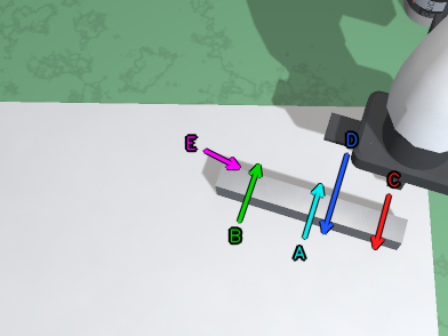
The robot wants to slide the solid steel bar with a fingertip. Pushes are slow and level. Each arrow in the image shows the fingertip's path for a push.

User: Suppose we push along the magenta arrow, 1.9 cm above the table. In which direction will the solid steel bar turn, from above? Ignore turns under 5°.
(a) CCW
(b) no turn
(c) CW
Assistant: b
